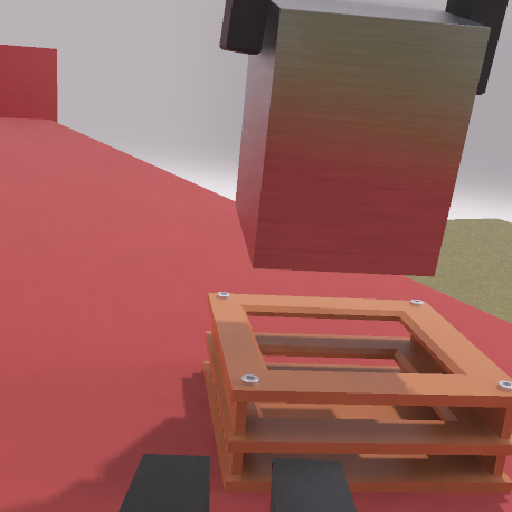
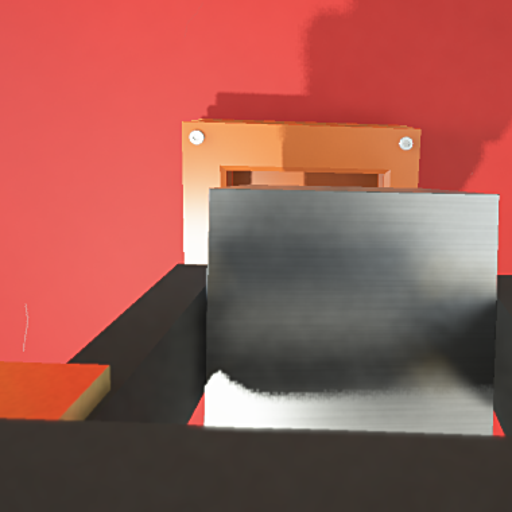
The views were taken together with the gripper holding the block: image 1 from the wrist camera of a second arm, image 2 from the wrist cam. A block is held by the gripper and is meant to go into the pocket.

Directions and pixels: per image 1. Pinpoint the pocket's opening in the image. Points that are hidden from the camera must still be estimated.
[342, 336]
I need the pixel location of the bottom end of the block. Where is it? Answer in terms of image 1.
[326, 238]
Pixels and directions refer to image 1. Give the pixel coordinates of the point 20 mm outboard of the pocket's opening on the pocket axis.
[349, 279]
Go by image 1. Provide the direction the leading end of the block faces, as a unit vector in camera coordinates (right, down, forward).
[-0.09, 0.88, 0.47]
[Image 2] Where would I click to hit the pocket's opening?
[304, 249]
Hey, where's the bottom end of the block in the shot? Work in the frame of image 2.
[335, 271]
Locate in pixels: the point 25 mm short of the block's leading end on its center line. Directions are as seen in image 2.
[340, 287]
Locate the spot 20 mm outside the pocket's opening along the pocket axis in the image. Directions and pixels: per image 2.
[304, 265]
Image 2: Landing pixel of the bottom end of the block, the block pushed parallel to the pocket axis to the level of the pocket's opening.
[331, 242]
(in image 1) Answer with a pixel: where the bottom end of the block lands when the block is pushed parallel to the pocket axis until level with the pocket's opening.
[315, 338]
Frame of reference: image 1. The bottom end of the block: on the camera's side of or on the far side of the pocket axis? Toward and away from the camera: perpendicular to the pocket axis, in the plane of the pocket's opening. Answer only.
camera's side
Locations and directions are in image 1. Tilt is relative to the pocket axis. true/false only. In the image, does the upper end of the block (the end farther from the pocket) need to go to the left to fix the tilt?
true
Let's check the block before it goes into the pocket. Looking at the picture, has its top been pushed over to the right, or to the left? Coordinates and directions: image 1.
Right
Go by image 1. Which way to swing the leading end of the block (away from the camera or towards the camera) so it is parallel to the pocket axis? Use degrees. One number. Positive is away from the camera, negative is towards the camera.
-8
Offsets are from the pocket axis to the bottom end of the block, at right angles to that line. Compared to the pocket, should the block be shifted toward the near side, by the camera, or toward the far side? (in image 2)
Toward the far side, 2.3 mm.
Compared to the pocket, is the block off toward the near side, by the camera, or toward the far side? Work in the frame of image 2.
Toward the near side, 2.3 mm.
